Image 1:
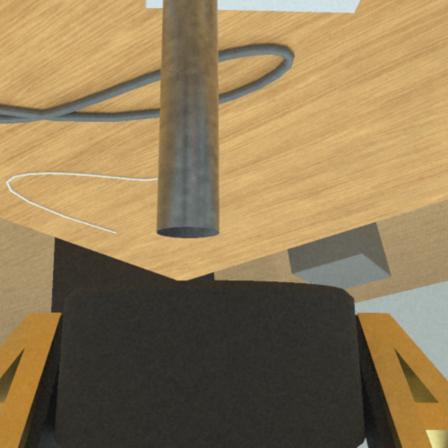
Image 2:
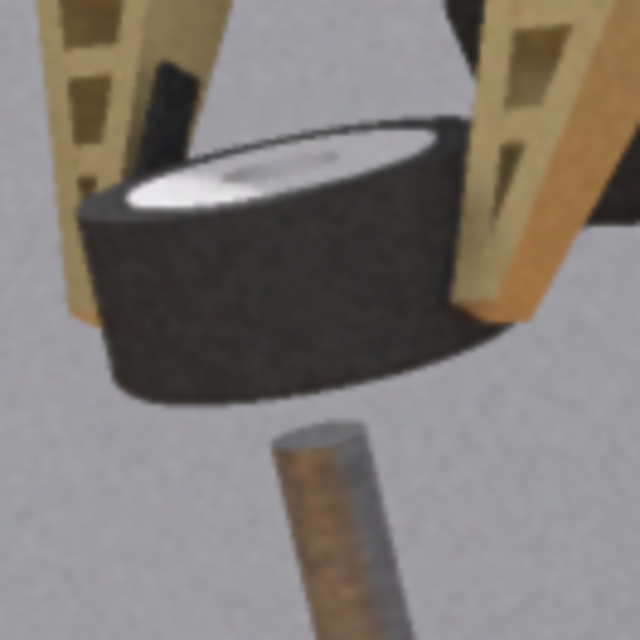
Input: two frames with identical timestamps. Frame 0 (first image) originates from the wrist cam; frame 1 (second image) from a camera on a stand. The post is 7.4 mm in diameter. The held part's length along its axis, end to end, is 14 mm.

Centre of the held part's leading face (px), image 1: [209, 293]
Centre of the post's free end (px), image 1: [188, 232]
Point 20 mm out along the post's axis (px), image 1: [186, 420]
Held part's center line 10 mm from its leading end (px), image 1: [209, 388]
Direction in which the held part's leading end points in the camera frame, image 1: [0.00, -0.96, 0.29]
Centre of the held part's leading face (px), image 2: [321, 348]
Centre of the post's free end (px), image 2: [318, 435]
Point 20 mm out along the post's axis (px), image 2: [259, 180]
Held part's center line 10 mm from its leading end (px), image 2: [291, 219]
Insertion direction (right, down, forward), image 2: [0.23, 0.97, 0.03]
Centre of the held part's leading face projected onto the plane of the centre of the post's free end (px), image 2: [341, 436]
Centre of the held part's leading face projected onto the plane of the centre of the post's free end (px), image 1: [209, 233]

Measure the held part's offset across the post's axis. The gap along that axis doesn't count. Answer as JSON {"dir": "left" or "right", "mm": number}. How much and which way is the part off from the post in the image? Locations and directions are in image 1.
{"dir": "right", "mm": 2}

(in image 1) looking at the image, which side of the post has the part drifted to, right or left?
right
